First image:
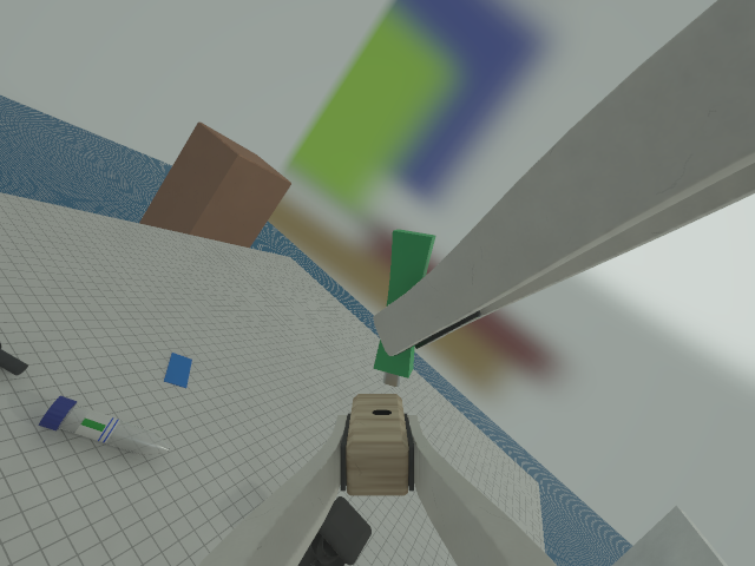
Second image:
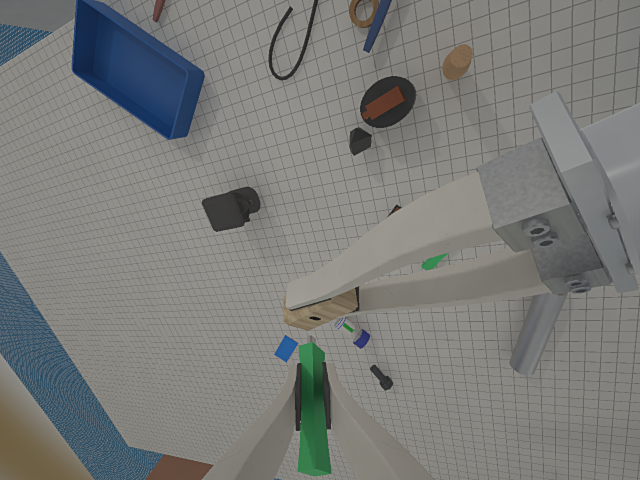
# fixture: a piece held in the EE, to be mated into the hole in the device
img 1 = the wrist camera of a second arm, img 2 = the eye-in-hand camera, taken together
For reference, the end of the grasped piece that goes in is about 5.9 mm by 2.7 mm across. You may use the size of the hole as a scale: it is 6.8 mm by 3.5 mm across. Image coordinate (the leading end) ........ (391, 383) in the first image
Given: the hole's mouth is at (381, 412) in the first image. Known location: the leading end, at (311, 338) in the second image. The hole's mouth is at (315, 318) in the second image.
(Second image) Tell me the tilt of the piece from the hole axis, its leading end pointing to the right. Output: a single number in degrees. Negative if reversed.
+2
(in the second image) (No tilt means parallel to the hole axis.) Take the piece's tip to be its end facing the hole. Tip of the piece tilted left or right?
Right
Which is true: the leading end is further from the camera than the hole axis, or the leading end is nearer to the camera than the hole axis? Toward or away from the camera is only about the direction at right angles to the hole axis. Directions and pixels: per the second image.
nearer
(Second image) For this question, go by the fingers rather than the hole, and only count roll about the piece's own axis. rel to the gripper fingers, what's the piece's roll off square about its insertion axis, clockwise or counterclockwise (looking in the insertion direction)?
counterclockwise
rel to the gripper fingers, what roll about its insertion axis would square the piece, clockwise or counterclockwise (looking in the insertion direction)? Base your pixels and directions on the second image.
clockwise
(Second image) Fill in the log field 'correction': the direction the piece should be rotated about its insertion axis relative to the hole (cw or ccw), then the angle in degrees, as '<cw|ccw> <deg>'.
ccw 18
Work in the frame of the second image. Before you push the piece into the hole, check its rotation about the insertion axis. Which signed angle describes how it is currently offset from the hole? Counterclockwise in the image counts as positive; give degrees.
-18°
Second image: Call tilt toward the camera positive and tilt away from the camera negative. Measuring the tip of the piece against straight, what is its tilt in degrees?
-9°
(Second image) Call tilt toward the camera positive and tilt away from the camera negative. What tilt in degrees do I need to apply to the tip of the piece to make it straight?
+9°
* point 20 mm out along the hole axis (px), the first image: (382, 357)
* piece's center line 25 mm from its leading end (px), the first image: (401, 315)
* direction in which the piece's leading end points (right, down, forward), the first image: [-0.13, 0.96, 0.24]
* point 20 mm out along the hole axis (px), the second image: (317, 359)
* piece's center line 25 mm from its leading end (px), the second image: (313, 393)
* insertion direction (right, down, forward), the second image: [-0.07, -0.80, 0.59]
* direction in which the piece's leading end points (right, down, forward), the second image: [-0.04, -0.70, 0.71]
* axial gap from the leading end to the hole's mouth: 10.5 mm
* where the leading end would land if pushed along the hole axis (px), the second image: (310, 317)
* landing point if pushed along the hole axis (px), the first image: (390, 412)
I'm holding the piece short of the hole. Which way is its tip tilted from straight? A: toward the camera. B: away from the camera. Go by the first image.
B
